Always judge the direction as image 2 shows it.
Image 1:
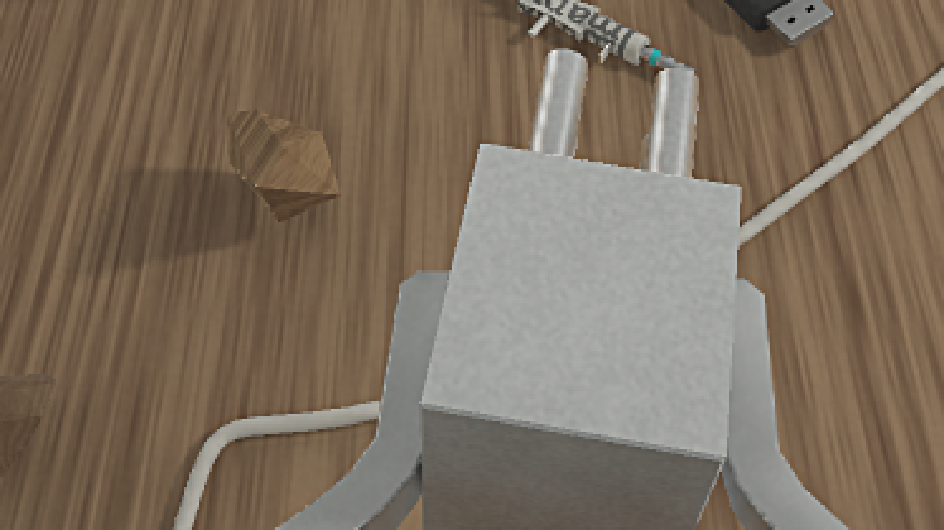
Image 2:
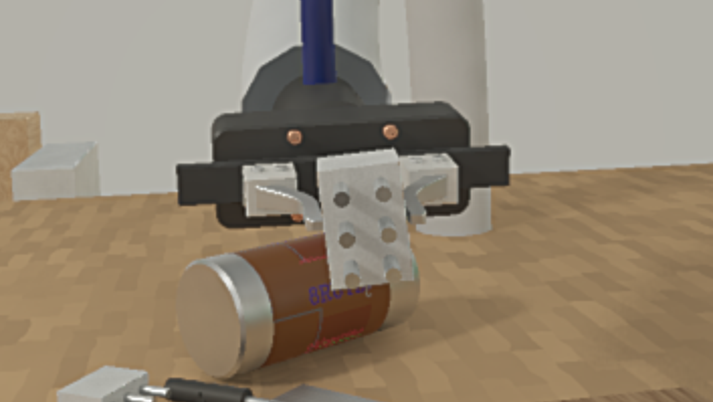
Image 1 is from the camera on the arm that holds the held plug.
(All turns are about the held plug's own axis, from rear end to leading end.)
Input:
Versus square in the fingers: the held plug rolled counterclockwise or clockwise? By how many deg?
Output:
Counterclockwise, 5 degrees
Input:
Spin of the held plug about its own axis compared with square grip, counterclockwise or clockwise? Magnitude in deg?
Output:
Counterclockwise, 5 degrees
